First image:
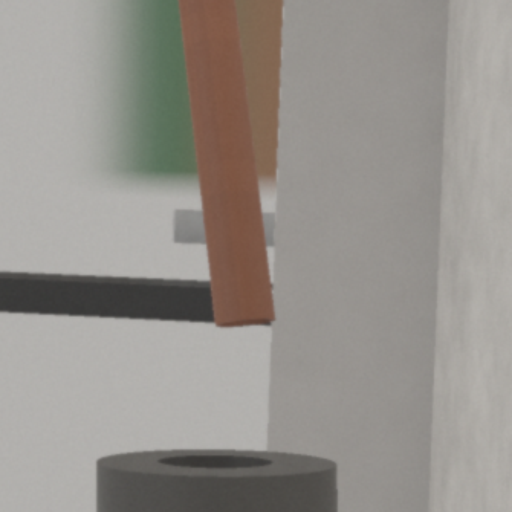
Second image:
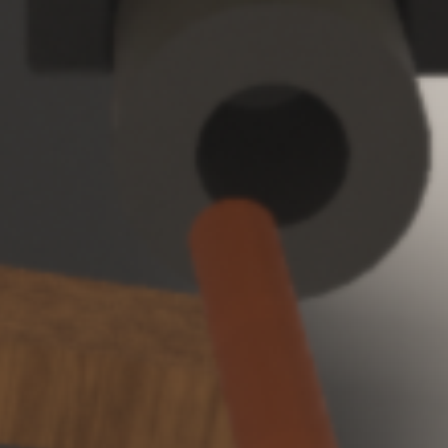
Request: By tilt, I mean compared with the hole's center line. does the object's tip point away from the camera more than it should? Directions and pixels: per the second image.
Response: no

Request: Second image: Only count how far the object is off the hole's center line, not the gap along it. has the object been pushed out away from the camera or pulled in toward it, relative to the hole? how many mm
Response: pushed out away from the camera, 0.7 mm

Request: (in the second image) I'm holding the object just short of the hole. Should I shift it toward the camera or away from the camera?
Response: I should shift it toward the camera.

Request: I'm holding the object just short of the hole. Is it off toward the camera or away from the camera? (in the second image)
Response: It's off away from the camera.

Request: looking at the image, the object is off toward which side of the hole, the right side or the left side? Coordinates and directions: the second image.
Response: the left side

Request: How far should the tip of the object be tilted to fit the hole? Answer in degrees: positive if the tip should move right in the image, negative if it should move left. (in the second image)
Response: +4°

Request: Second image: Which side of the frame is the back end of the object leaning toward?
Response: Right
